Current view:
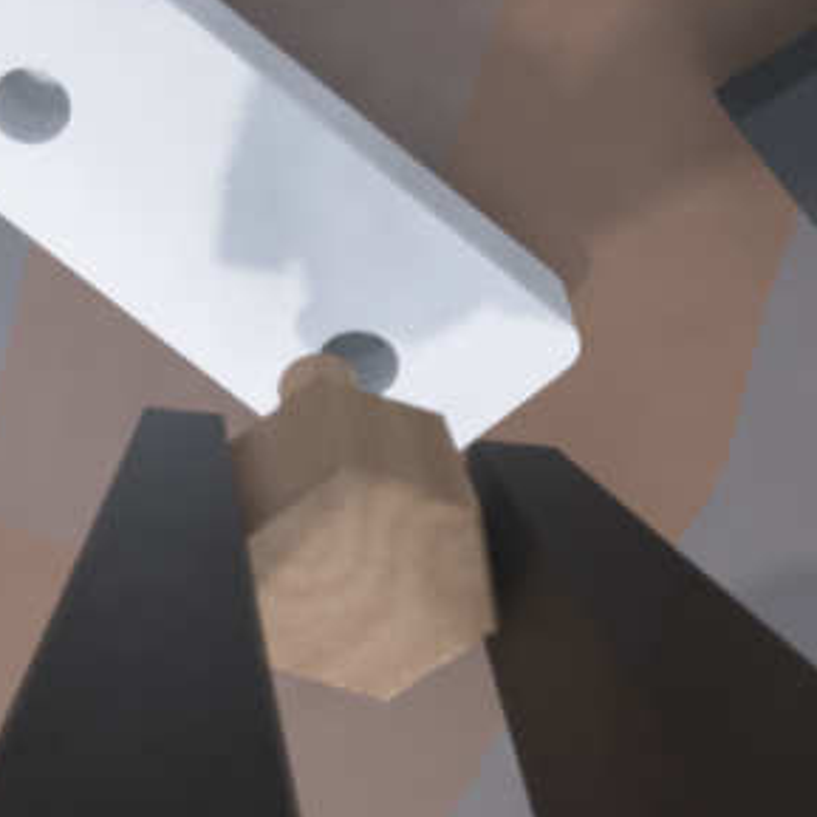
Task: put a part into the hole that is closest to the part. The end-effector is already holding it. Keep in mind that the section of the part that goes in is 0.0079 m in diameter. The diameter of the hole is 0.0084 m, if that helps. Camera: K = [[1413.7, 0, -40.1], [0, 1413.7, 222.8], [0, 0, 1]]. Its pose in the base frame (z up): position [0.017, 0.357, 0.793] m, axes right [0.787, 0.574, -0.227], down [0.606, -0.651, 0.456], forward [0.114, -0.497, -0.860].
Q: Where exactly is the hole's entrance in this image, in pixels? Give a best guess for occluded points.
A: (357, 365)

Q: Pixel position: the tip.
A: (318, 389)

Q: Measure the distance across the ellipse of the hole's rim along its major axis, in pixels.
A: 84 px

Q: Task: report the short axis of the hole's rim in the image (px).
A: 68 px

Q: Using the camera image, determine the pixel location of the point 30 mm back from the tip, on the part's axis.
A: (357, 563)

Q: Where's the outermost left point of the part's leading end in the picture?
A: (277, 390)

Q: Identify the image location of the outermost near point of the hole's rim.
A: (357, 330)

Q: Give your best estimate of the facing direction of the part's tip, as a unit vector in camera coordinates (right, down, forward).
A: [0.13, -0.35, 0.93]

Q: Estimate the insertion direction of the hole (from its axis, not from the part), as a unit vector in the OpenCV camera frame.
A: [0.23, -0.46, 0.86]

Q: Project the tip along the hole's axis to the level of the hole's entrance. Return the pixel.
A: (318, 348)

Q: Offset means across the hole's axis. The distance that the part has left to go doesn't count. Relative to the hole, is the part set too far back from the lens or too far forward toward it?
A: Too far forward toward the lens, 2.0 mm.

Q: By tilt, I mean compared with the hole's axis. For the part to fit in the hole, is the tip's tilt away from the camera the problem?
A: Yes

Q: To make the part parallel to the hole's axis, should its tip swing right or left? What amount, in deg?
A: Right, 6°

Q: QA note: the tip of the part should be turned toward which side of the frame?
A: Right

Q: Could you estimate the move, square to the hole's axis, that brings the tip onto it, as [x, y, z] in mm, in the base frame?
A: [4.2, 1.2, 0.0]

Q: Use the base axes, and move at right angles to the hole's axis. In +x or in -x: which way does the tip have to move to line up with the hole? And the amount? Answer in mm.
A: +x, 4.2 mm

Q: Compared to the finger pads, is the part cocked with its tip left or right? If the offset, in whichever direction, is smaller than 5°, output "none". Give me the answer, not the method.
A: none

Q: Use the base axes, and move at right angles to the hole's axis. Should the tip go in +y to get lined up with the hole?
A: Yes

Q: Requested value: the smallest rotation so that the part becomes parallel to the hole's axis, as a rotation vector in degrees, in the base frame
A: [9, 0, 0]
